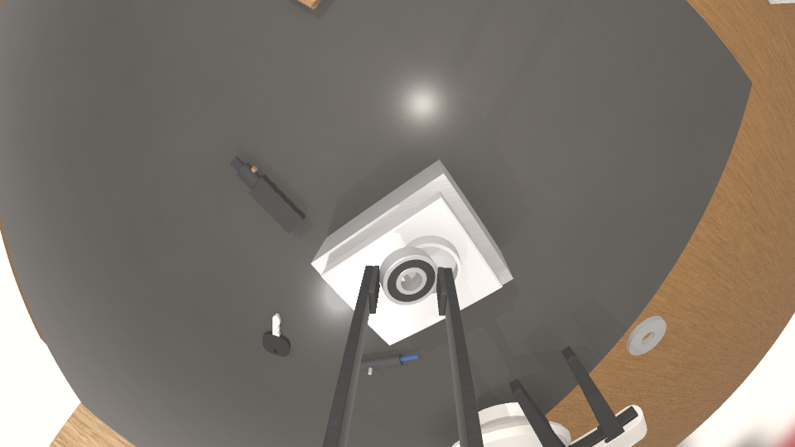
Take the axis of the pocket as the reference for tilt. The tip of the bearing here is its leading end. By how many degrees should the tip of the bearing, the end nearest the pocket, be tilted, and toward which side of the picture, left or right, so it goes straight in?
19° to the right

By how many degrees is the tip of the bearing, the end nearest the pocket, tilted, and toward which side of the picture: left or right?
19° to the left

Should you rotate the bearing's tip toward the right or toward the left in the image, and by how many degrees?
Toward the right, 19°

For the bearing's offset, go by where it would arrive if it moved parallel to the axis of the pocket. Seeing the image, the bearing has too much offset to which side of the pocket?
The left

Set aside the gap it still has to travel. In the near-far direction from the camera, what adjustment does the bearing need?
Move it farther from the camera.

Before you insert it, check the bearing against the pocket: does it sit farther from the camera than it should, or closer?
Closer

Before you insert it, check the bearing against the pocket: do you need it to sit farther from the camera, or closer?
Farther
